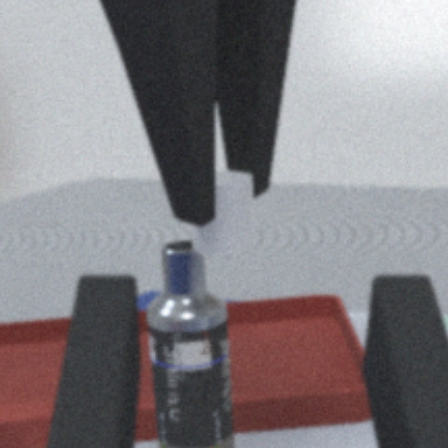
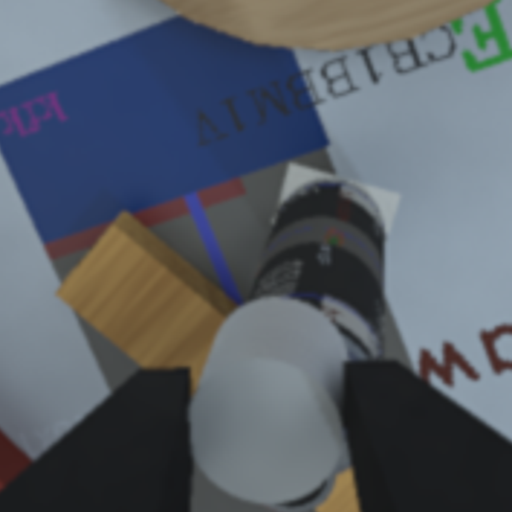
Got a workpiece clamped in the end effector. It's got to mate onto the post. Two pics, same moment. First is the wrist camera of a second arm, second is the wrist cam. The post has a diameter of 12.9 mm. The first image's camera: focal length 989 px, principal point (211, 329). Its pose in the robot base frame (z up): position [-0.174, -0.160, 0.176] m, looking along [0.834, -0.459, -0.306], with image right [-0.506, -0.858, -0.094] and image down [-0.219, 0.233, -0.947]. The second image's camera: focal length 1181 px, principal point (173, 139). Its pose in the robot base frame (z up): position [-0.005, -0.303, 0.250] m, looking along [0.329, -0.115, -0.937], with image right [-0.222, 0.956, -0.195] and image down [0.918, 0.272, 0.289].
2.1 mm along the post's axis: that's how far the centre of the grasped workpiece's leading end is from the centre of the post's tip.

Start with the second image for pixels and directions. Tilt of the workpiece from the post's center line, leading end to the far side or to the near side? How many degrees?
Far side, 1°
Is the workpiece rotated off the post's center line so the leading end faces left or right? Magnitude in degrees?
0°
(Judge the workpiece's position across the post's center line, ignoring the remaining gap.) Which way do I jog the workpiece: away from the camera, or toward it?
away
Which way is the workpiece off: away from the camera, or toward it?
toward
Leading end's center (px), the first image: (224, 247)
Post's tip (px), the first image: (182, 245)
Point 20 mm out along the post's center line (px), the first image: (177, 180)
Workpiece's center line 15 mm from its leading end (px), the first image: (221, 196)
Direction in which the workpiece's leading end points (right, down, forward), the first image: [0.05, 0.93, 0.37]
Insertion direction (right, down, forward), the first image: [0.06, 0.93, 0.37]
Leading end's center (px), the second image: (279, 361)
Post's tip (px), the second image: (288, 471)
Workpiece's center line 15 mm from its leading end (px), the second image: (268, 411)
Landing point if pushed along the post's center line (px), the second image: (281, 355)
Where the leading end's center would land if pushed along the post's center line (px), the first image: (224, 254)
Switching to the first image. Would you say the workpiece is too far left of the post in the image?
No
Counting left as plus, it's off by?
-12 mm
